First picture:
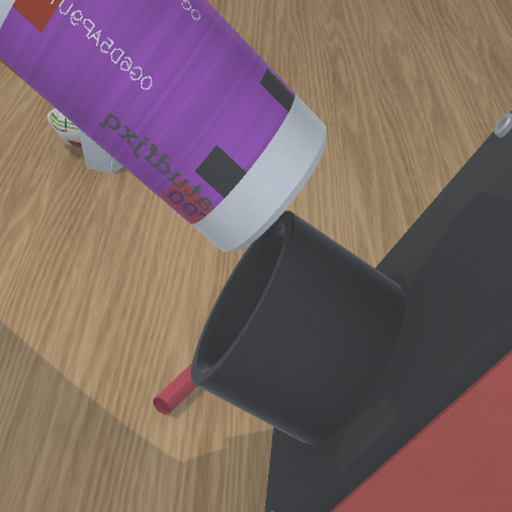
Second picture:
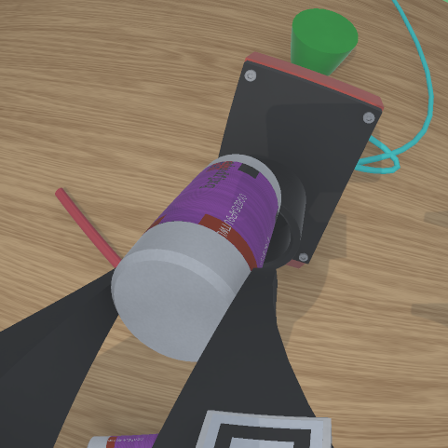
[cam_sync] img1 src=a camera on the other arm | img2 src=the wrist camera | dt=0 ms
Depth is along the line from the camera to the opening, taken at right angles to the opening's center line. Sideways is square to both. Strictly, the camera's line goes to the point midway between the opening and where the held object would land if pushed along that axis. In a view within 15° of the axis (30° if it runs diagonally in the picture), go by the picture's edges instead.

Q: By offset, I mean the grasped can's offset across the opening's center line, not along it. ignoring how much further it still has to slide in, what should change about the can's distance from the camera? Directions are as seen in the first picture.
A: make it farther
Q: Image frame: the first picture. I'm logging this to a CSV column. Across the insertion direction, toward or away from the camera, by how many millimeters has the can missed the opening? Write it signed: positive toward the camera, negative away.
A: 3
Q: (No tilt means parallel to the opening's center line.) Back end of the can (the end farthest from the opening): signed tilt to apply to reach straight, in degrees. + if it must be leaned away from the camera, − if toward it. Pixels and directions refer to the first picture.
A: 2°
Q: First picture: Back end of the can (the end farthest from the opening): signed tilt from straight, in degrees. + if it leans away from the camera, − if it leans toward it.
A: -2°
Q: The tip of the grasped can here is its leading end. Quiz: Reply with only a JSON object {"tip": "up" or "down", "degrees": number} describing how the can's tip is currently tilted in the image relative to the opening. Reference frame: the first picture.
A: {"tip": "down", "degrees": 9}
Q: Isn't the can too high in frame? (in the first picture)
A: Yes
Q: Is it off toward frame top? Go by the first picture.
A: Yes
